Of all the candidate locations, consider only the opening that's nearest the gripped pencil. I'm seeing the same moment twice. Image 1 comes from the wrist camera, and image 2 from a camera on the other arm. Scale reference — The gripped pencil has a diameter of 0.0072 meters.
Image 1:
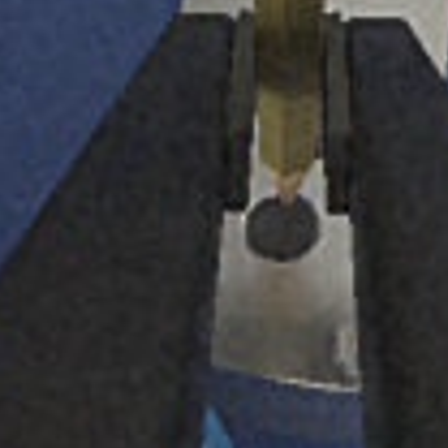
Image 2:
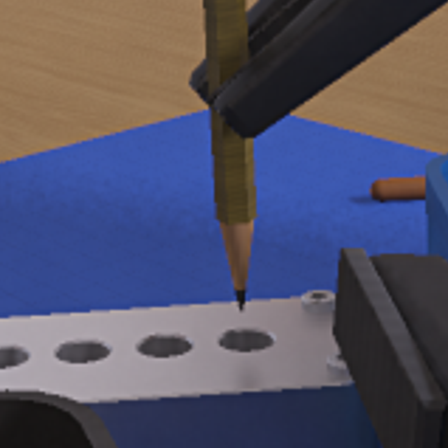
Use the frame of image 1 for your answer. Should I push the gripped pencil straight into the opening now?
Yes. It's lined up and straight, so guide it straight in.
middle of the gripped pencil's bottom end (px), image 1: [287, 208]
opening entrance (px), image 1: [280, 226]
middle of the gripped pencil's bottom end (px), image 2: [241, 310]
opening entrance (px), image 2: [246, 339]
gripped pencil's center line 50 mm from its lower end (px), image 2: [226, 31]
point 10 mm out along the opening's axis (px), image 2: [243, 286]
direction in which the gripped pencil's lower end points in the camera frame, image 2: [0.08, 0.97, 0.24]
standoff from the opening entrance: 5.2 mm
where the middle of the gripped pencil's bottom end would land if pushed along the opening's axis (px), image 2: [242, 338]
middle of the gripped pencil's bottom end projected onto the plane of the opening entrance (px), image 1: [286, 223]
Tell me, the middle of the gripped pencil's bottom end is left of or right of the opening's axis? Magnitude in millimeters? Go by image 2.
left, 0.6 mm
